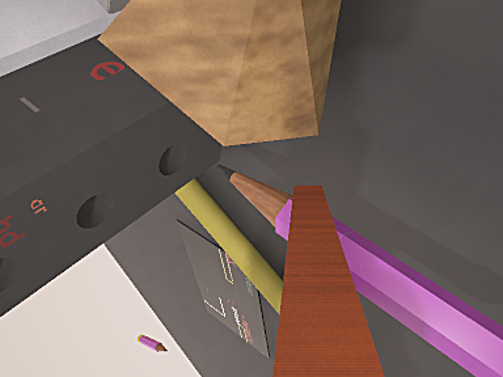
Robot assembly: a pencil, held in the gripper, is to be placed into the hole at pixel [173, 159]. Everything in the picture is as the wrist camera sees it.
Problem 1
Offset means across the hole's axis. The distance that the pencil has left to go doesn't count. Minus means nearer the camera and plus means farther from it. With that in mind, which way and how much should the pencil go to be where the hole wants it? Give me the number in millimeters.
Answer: +10 mm
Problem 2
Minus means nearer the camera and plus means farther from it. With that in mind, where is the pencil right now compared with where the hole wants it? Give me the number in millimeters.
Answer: -10 mm
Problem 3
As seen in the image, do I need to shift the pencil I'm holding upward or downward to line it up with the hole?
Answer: downward
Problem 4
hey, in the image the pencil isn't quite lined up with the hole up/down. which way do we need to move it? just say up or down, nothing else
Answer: down
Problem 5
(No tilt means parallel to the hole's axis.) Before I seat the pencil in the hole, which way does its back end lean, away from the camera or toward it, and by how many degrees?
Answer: Toward the camera, by 6.3 degrees.
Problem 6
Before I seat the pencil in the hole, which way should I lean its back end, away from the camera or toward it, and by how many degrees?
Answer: Away from the camera, by 6.3 degrees.
